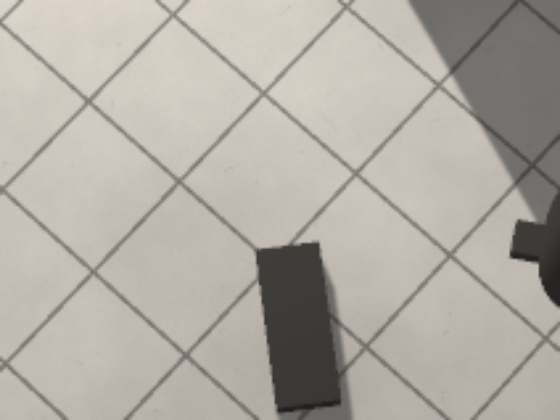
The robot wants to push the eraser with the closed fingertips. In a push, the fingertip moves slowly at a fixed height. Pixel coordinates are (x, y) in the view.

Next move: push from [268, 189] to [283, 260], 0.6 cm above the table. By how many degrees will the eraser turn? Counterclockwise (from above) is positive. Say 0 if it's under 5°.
0
